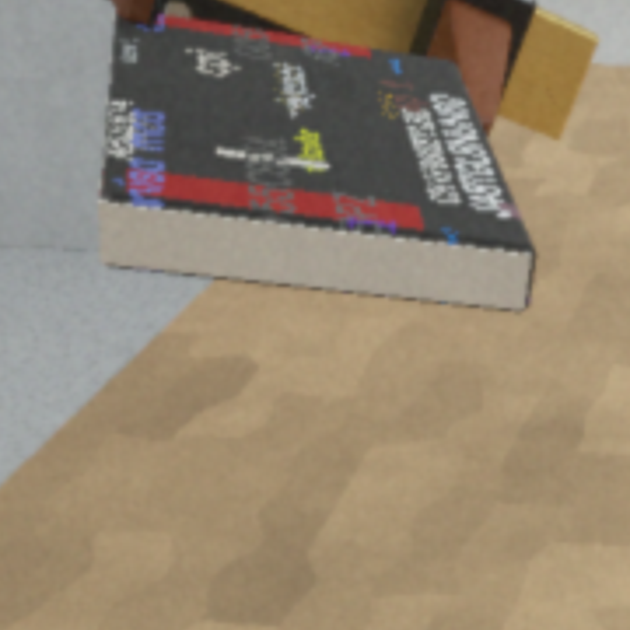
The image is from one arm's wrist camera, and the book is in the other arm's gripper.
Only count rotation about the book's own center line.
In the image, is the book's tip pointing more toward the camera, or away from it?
Toward
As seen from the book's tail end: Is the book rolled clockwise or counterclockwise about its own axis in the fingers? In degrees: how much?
Clockwise, 14°
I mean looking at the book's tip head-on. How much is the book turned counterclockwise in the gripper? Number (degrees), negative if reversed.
14
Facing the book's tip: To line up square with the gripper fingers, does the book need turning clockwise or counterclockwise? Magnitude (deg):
Clockwise, 14°
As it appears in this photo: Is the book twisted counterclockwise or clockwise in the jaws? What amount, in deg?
Counterclockwise, 14°
